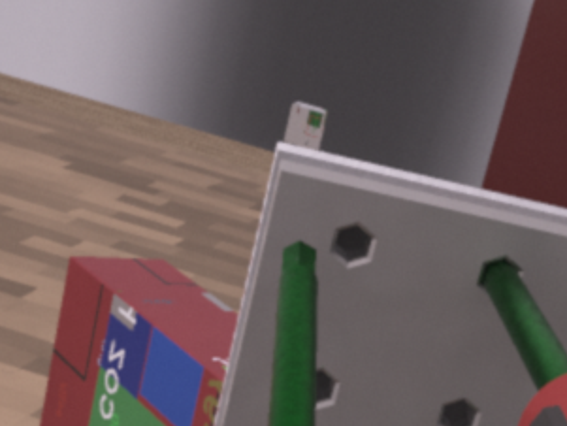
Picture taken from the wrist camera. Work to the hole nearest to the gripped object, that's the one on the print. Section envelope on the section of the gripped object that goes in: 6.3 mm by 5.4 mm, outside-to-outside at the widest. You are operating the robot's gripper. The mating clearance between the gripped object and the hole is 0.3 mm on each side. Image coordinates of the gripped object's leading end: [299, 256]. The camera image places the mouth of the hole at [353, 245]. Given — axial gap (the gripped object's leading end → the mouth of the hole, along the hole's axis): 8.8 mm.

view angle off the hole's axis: 15 degrees
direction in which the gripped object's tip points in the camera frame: [-0.02, -0.50, 0.87]
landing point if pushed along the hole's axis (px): [298, 242]

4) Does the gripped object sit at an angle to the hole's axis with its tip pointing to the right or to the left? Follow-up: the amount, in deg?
right, 4 degrees

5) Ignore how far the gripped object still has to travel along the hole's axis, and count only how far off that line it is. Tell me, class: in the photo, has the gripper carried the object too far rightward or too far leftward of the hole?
It has carried it too far leftward.

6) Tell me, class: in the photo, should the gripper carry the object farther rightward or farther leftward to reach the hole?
It should carry it farther rightward.

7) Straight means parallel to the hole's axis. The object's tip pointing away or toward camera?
toward

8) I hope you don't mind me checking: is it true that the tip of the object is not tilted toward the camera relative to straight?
No

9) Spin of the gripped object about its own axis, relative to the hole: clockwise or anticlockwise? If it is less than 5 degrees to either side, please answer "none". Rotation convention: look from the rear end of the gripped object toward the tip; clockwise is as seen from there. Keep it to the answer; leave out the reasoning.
anticlockwise

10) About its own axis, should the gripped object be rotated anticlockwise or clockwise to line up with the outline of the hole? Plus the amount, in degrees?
clockwise, 12 degrees

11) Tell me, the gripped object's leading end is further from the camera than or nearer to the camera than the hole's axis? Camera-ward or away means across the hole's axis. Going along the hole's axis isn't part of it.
nearer

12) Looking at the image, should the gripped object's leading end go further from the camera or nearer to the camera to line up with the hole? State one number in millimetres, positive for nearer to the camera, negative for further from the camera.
-1.8
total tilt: 10 degrees
